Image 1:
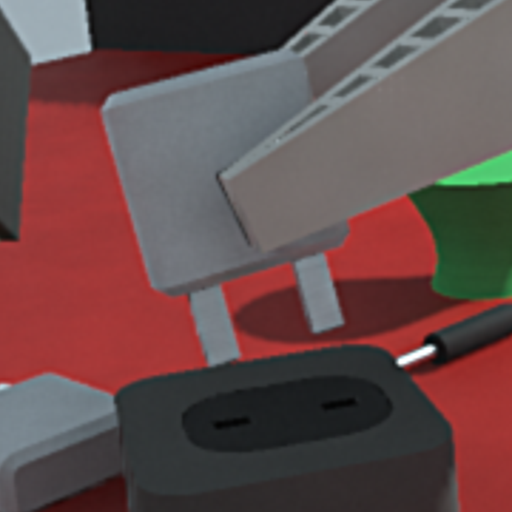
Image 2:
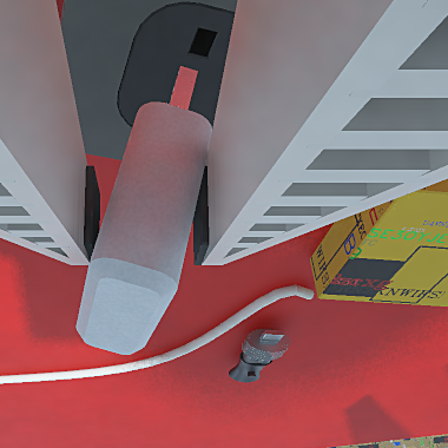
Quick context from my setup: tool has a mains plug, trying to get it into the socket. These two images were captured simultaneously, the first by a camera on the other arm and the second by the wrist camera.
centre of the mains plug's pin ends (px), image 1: [276, 346]
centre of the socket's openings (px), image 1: [286, 412]
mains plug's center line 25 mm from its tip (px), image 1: [242, 226]
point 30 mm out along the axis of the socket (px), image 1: [271, 268]
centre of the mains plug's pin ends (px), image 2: [174, 110]
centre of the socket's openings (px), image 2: [188, 80]
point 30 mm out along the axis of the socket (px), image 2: [195, 166]
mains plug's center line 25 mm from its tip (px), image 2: [152, 192]
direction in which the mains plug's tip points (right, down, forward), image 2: [0.23, -0.85, 0.48]
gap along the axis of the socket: 13 mm
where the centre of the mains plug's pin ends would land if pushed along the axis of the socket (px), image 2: [172, 77]
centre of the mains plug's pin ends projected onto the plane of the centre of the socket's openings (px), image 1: [282, 405]

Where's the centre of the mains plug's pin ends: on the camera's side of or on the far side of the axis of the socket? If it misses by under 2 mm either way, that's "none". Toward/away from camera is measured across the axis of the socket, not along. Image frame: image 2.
none

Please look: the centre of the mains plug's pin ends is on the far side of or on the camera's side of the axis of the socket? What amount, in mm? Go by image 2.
1 mm to the camera's side

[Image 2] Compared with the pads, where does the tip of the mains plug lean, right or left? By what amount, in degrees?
13 degrees right

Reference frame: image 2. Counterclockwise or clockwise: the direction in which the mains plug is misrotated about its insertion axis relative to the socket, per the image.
counterclockwise

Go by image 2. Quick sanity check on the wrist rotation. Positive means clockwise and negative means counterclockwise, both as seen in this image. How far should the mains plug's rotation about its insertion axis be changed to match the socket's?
4°

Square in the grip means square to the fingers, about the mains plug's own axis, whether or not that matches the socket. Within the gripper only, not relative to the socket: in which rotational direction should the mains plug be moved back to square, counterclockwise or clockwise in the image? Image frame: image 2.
Counterclockwise

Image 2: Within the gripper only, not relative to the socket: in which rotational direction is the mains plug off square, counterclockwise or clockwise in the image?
Clockwise

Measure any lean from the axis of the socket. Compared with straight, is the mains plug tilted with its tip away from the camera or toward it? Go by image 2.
It's tilted with its tip toward the camera.
